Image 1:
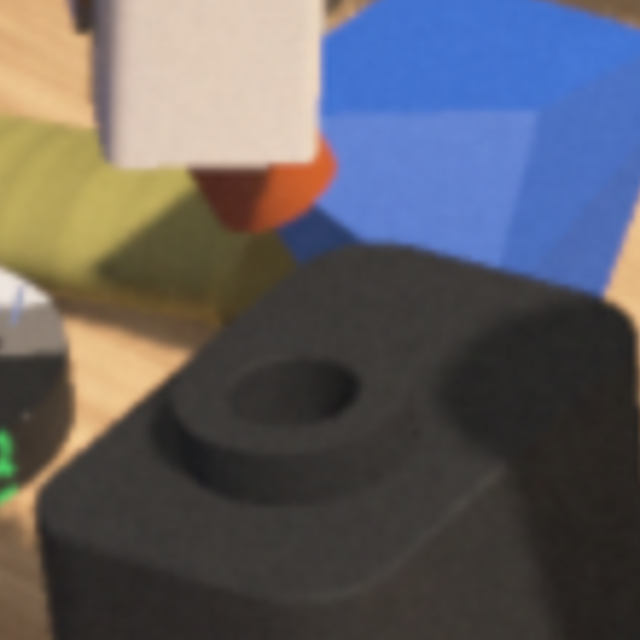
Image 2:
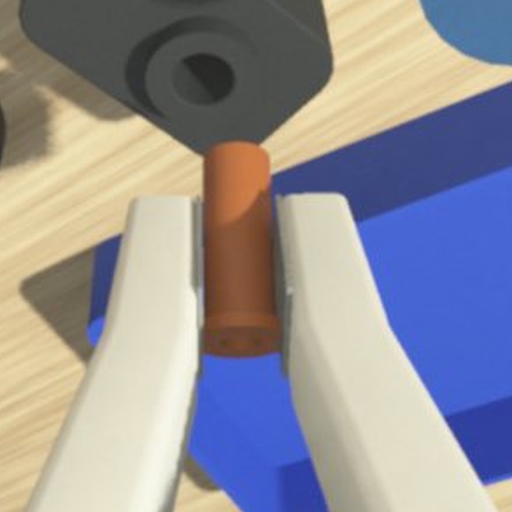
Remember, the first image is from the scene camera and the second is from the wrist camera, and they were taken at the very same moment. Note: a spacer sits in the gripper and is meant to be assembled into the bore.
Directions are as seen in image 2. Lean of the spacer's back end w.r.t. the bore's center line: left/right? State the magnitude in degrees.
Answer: 0.9 degrees left

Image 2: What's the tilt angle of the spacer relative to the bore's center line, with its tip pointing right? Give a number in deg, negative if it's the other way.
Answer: +0.9

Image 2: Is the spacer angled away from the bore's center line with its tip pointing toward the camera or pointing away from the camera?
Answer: Toward

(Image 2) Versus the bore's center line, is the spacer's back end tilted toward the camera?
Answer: No
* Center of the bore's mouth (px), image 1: [292, 389]
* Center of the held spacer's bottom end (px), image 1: [276, 189]
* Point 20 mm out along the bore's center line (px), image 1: [267, 172]
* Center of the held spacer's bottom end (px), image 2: [236, 159]
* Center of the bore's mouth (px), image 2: [202, 81]
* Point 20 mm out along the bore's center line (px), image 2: [203, 155]
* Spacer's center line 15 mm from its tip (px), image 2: [238, 248]
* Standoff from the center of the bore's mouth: 21.2 mm
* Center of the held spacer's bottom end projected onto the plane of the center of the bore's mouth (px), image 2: [231, 80]
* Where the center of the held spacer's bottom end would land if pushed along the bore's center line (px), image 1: [303, 421]
